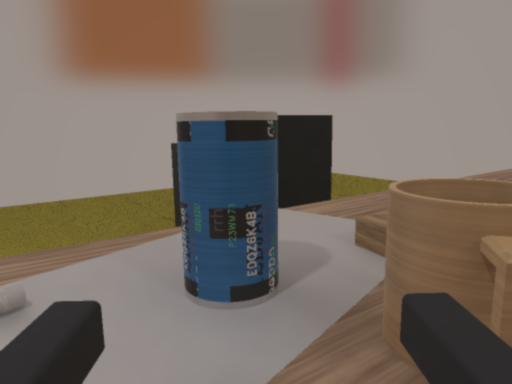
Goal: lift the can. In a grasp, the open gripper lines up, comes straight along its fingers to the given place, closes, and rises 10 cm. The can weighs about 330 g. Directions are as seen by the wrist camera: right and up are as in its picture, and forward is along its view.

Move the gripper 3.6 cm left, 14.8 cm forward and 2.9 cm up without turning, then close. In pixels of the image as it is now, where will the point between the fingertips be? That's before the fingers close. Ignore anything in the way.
[200, 202]

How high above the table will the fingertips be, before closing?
6.4 cm

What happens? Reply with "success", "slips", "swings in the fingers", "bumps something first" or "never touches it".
bumps something first
